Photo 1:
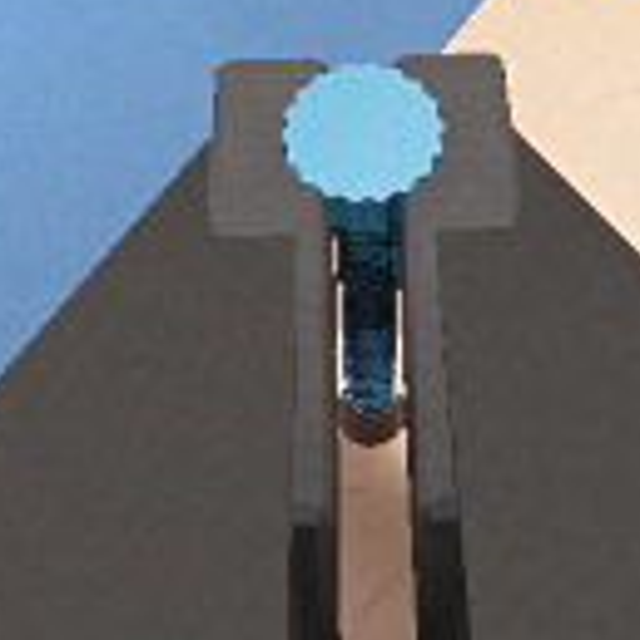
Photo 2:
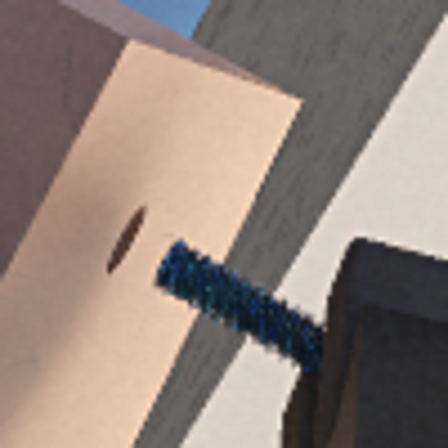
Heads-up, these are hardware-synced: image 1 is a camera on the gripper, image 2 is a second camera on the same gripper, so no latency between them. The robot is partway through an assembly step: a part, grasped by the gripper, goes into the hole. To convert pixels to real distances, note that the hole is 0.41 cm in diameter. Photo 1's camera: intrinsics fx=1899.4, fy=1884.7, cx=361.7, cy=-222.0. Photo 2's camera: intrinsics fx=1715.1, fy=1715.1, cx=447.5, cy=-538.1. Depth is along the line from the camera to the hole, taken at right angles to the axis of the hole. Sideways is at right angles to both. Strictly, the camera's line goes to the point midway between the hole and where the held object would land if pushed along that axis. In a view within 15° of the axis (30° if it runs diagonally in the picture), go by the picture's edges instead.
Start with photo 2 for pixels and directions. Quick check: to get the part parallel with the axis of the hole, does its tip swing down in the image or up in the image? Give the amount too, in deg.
0 degrees

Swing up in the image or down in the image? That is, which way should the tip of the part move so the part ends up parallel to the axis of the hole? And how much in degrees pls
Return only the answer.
0 degrees
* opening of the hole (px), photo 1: (370, 412)
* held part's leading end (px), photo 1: (371, 391)
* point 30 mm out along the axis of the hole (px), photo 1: (366, 126)
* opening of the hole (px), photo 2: (126, 239)
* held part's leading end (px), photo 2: (165, 262)
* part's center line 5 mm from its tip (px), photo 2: (242, 306)
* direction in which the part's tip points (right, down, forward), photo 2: [-0.90, -0.38, 0.23]
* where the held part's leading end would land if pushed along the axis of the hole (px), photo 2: (126, 239)
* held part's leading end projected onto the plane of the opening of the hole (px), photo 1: (371, 411)
